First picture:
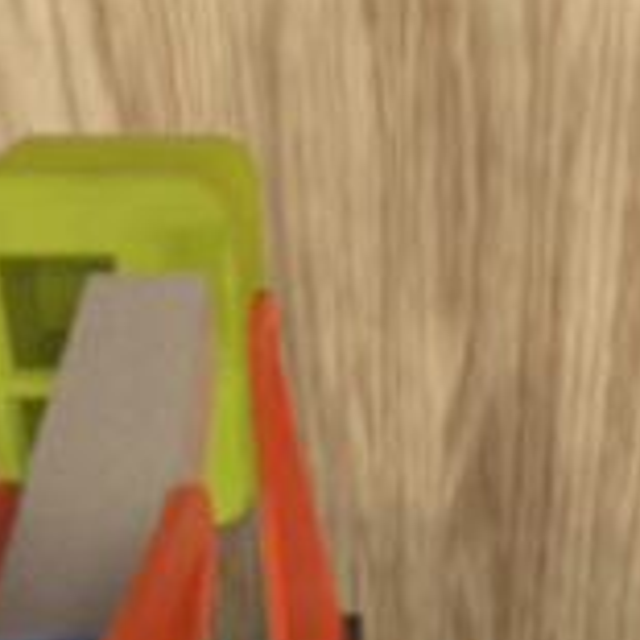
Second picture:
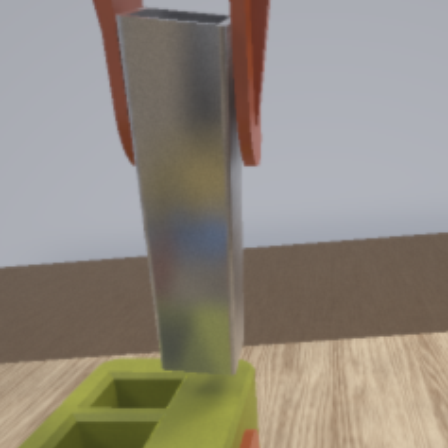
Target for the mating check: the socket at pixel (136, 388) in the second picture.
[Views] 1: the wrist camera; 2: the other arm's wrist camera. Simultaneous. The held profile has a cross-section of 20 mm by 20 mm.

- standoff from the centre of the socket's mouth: 10 mm
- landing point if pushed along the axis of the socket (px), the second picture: (208, 384)
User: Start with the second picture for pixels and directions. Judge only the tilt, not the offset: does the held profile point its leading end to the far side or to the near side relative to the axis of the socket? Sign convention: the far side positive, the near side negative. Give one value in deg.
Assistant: 14
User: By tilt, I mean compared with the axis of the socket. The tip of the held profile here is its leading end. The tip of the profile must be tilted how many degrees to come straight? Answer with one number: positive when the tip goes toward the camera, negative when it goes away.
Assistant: +14°
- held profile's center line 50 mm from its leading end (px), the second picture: (192, 166)
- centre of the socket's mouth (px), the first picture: (59, 318)
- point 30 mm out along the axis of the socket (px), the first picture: (1, 388)
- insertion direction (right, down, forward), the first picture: [0.04, -0.45, 0.89]
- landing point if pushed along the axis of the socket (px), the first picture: (168, 302)
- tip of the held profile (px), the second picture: (204, 352)
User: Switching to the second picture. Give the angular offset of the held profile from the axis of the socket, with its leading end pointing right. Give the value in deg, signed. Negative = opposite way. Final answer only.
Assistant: -1
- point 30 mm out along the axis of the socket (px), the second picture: (119, 284)
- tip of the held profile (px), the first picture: (154, 323)
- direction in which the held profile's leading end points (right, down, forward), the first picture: [-0.04, -0.64, 0.77]
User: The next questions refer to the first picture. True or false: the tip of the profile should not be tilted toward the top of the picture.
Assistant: True
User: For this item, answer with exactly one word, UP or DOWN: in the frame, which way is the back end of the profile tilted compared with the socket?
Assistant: DOWN
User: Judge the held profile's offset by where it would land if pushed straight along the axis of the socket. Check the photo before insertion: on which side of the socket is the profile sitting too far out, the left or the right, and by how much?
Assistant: The right, 20 mm
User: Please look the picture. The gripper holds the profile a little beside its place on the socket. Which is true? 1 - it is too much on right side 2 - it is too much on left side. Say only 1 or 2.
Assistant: 1
